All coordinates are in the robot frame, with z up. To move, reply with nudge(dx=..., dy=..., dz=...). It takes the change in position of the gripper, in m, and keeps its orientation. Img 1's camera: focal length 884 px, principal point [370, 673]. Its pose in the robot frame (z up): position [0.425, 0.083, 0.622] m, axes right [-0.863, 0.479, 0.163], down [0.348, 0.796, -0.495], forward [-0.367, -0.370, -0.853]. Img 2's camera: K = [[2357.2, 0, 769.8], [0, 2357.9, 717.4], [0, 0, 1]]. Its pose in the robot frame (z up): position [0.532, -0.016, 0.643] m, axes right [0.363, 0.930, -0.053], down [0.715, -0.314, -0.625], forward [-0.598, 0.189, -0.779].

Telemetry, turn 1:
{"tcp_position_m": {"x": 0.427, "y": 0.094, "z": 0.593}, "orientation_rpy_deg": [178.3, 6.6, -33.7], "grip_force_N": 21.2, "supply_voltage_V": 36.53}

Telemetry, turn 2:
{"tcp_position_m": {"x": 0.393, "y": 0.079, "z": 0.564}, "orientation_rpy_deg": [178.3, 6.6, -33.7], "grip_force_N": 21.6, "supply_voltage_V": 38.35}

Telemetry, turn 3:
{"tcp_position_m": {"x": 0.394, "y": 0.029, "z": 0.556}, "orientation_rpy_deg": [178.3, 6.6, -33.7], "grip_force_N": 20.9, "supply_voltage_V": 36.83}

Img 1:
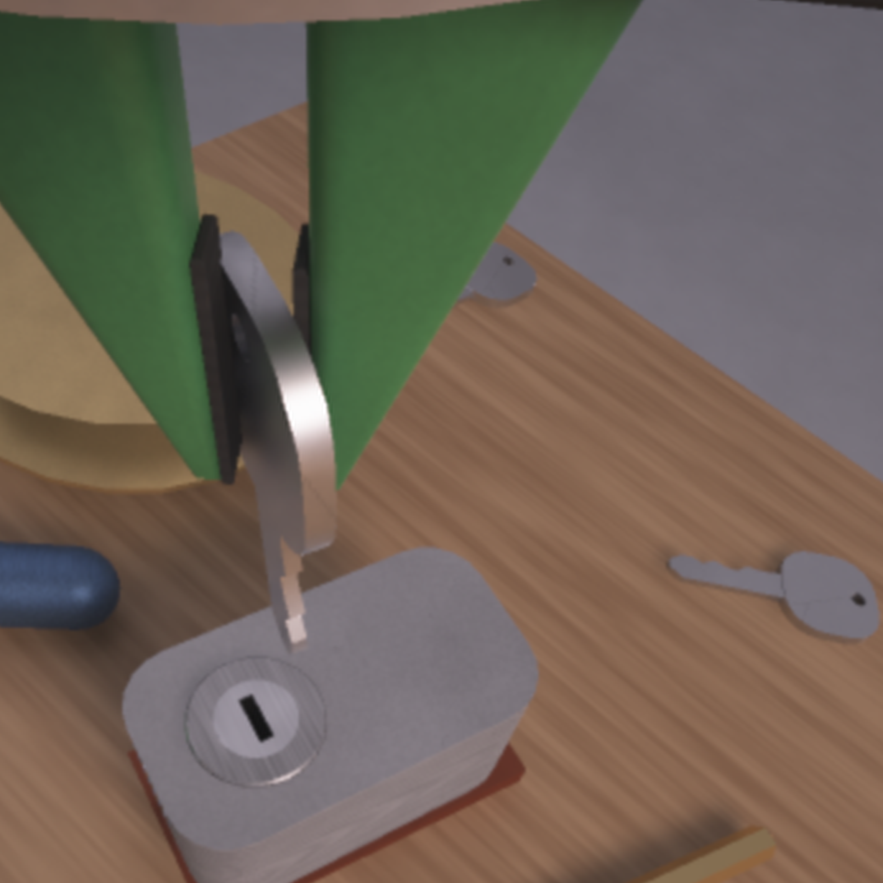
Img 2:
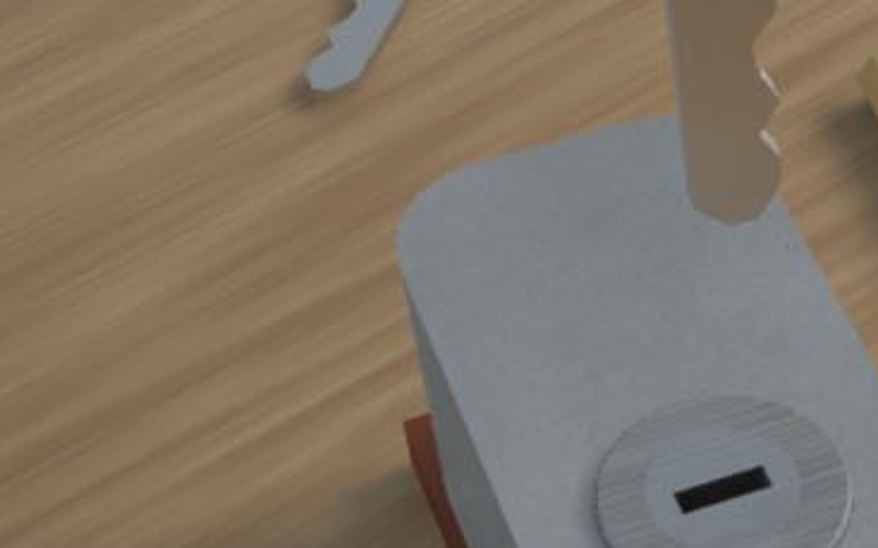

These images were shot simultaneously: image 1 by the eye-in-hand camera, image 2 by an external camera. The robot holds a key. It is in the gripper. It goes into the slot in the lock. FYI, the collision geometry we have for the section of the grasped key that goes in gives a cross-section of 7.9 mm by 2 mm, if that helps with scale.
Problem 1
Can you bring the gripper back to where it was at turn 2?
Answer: nudge(dx=-0.001, dy=0.050, dz=0.008)
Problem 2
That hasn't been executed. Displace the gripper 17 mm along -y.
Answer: nudge(dx=0.000, dy=-0.017, dz=0.000)
